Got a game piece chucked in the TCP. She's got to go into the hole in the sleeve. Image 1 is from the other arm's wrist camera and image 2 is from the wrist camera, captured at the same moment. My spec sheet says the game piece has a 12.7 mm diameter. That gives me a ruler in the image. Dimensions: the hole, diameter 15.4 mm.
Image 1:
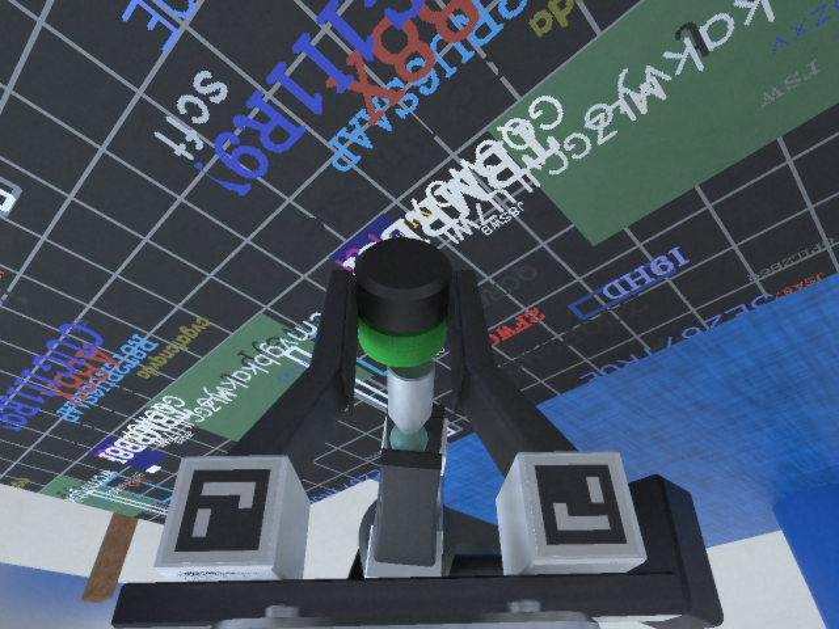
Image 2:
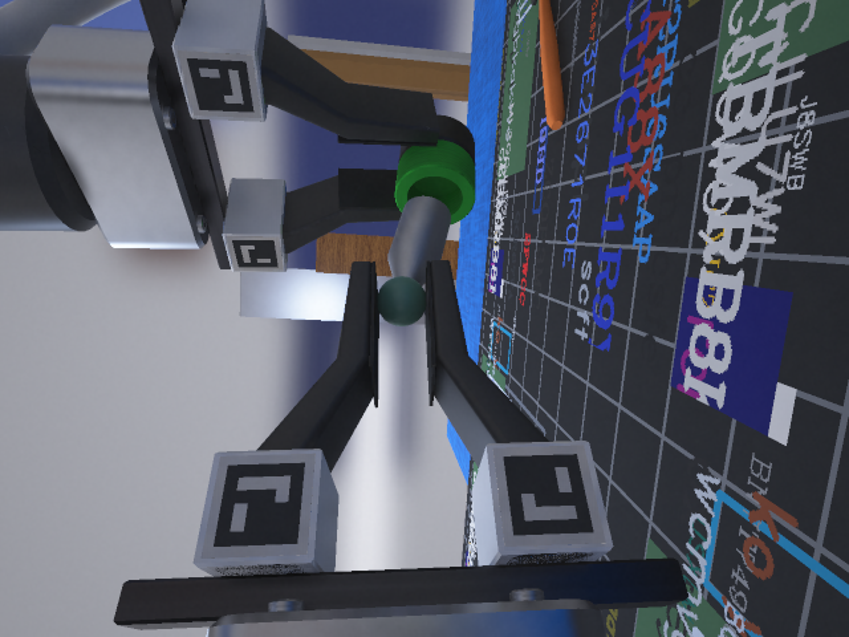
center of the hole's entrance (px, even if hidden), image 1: [402, 335]
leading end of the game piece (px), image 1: [411, 363]
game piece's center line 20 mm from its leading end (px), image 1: [409, 416]
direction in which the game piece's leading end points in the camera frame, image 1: [0.03, -0.81, -0.58]
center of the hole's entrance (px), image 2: [434, 198]
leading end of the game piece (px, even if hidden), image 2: [427, 214]
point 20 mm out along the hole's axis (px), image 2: [431, 252]
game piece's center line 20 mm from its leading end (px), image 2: [410, 270]
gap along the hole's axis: 9.2 mm
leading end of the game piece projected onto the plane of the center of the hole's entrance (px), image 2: [429, 190]
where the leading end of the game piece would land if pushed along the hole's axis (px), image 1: [412, 340]
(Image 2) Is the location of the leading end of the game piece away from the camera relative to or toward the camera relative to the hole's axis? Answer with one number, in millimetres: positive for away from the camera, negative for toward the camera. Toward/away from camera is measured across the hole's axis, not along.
-2.7
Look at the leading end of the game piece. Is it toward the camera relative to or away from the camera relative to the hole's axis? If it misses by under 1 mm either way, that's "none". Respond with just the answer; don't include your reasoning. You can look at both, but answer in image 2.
toward
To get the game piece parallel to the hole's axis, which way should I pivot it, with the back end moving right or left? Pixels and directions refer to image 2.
right
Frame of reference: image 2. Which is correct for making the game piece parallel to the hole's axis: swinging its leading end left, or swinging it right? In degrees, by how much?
left, 9°
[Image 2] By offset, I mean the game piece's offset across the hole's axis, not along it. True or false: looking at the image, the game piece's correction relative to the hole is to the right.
True
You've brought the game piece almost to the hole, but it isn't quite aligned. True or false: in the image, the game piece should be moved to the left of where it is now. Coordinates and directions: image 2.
False
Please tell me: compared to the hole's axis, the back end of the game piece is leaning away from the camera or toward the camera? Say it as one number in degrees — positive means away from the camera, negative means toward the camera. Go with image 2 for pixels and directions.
-1
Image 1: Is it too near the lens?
Yes
